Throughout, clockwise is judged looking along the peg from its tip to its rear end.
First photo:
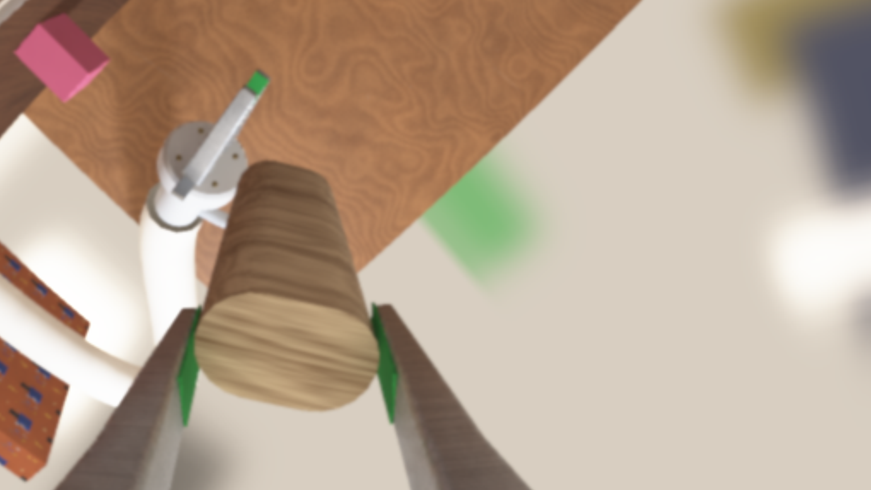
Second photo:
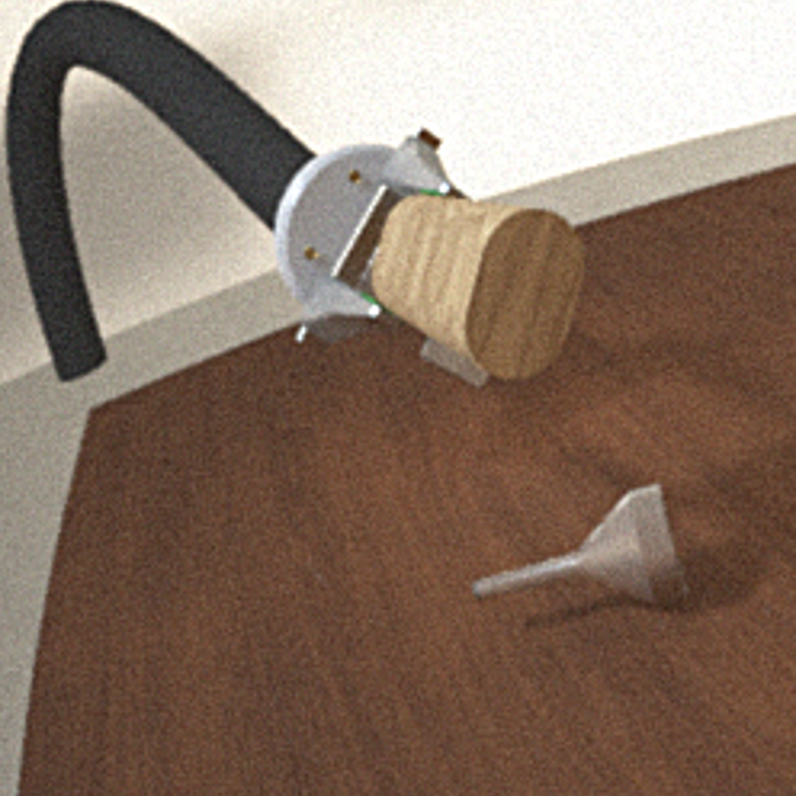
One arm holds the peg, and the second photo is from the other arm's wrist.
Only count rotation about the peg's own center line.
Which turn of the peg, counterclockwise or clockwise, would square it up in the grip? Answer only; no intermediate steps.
clockwise
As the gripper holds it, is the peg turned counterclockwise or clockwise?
counterclockwise
